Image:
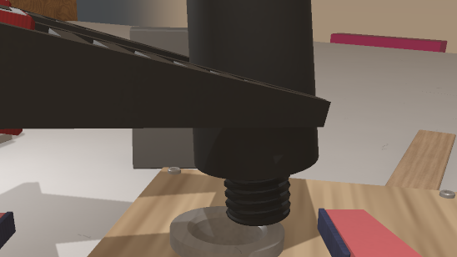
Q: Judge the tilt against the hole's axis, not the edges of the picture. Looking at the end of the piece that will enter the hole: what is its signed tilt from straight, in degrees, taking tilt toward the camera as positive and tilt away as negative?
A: -2.6°
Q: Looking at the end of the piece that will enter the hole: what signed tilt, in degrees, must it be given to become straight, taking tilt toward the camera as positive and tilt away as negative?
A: 2.6°
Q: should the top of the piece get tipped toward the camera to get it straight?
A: no
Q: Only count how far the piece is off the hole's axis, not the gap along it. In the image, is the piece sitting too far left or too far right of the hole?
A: Right
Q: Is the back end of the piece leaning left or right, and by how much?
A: Left, 6.3°
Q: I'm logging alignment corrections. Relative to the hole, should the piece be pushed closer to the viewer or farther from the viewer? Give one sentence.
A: It should be pushed closer to the viewer.
